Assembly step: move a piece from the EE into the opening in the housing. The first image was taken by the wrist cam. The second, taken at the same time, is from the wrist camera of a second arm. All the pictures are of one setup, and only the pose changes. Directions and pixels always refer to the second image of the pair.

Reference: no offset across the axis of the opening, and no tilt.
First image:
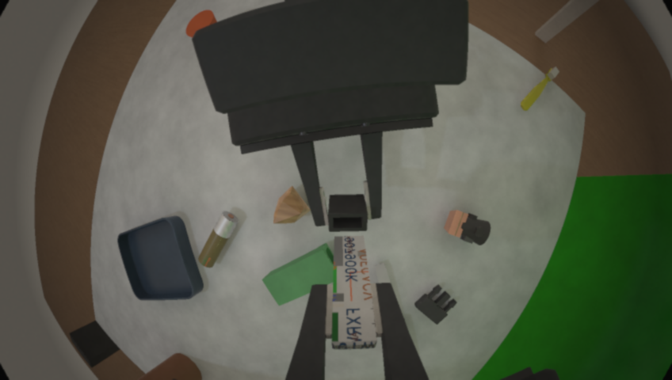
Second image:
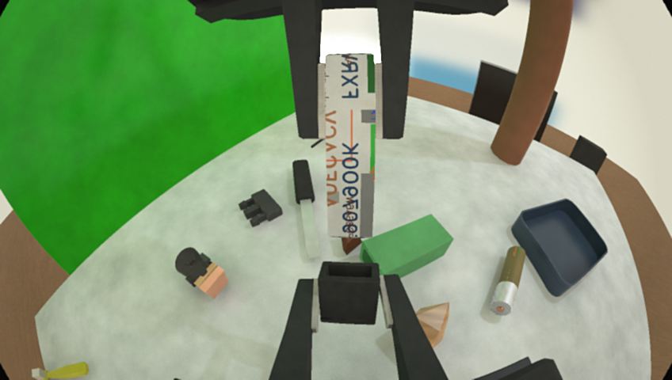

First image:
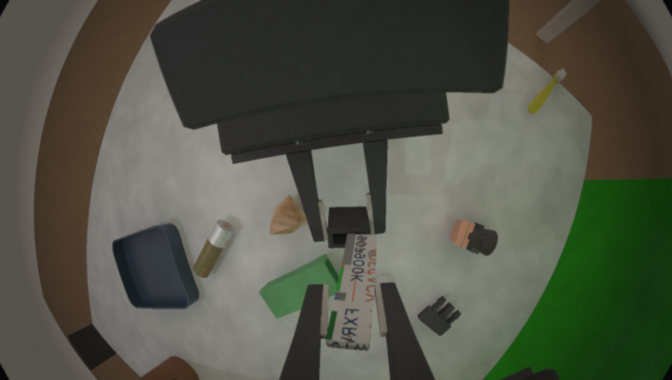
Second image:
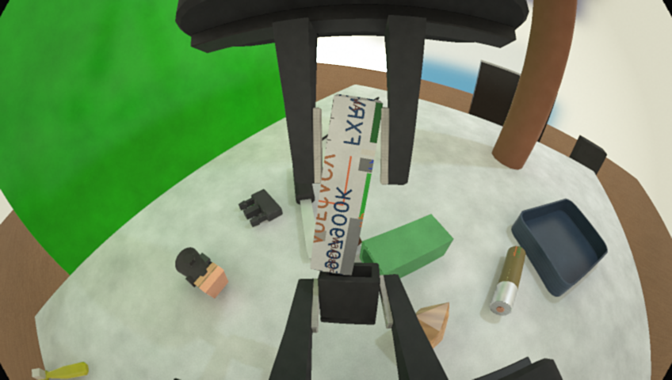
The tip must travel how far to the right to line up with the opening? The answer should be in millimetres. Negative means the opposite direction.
7.7
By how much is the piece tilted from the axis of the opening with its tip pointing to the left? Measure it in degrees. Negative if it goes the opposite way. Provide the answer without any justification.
9
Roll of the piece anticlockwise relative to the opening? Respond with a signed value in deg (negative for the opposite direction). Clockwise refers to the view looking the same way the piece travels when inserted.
2
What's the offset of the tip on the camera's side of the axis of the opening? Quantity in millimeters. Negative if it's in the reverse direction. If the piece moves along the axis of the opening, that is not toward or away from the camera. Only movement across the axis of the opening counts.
1.6
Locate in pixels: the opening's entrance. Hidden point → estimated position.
(349, 271)

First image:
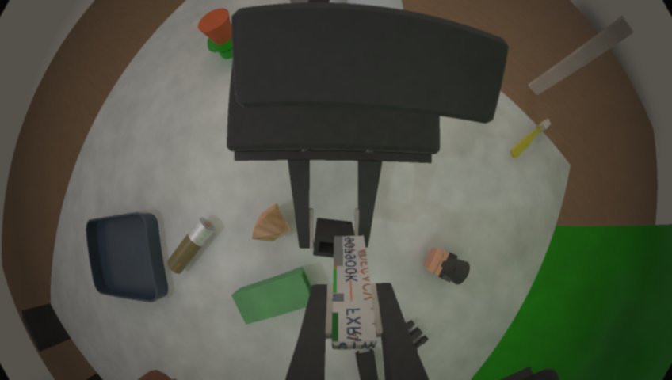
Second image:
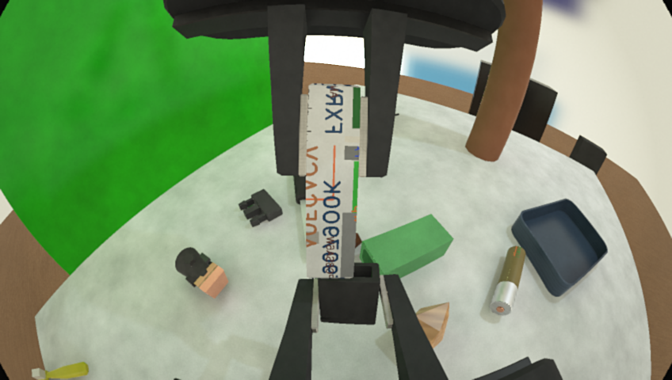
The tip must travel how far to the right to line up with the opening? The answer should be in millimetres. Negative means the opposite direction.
7.8
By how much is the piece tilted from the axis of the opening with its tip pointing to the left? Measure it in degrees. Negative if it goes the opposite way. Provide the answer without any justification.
2
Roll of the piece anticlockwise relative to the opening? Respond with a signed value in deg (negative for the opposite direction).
10
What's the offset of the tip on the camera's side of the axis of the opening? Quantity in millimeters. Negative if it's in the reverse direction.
10.3
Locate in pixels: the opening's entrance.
(349, 271)

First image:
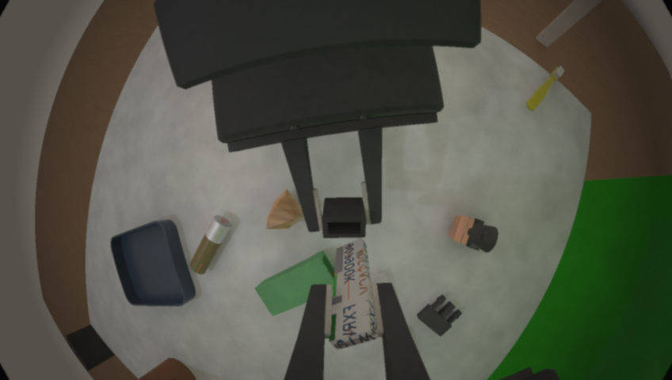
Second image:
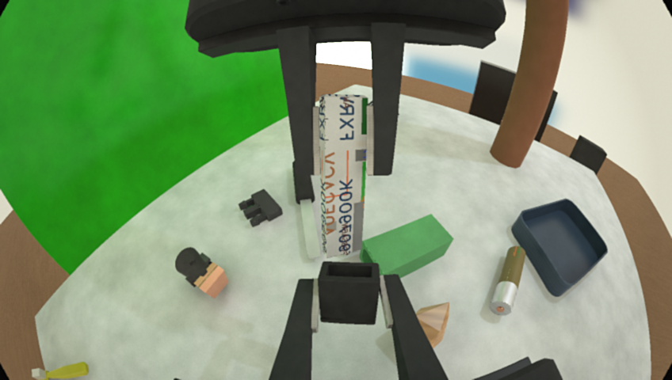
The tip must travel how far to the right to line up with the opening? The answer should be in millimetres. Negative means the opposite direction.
3.5
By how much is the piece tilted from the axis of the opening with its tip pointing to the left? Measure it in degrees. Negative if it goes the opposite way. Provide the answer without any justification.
1
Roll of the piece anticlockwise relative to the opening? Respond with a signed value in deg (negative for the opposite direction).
28
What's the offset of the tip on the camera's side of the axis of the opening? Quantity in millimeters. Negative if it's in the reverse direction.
-11.0
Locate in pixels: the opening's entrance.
(349, 271)

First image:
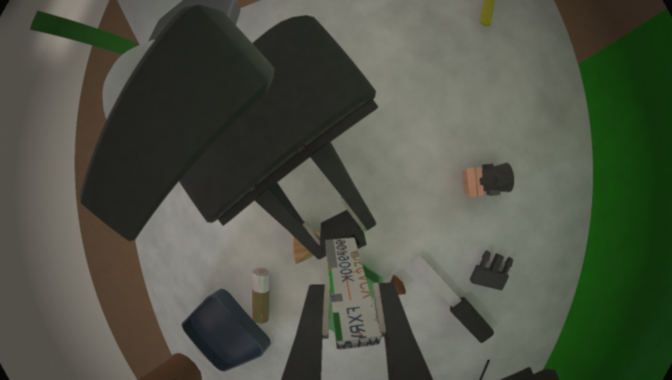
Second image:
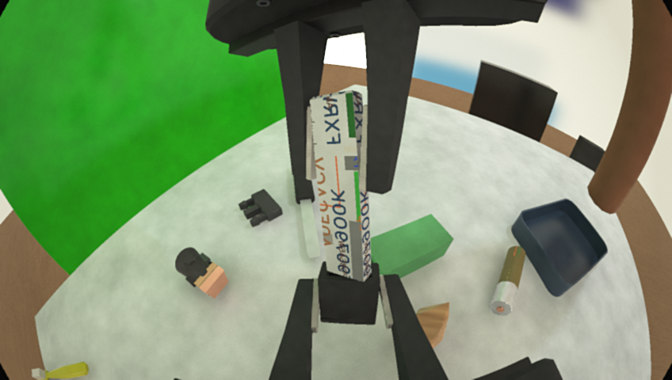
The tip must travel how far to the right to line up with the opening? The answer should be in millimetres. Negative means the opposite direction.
0.3
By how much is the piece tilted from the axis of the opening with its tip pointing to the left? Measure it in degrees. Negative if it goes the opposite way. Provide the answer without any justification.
-4
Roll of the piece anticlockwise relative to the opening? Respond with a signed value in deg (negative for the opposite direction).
-28
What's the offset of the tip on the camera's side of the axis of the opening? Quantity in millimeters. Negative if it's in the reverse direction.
4.8
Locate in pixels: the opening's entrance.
(349, 271)

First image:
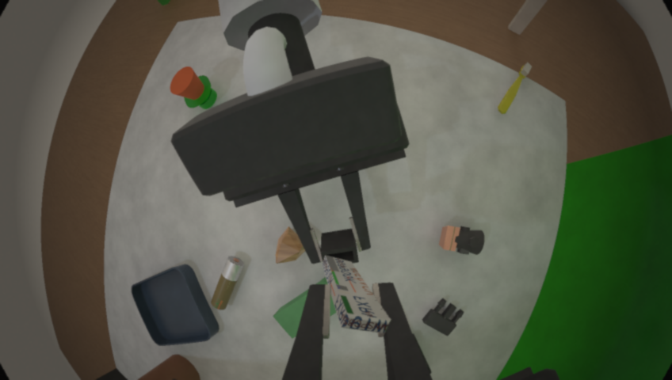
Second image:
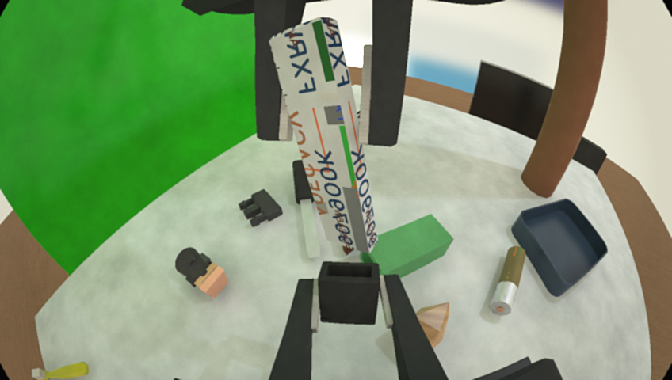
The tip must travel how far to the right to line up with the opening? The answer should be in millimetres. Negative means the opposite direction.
-0.8
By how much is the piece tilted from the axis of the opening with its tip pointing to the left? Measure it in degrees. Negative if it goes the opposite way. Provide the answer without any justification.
-10
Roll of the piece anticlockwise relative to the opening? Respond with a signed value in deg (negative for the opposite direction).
-29
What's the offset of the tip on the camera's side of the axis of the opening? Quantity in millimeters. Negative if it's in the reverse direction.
10.7
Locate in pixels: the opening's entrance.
(349, 271)
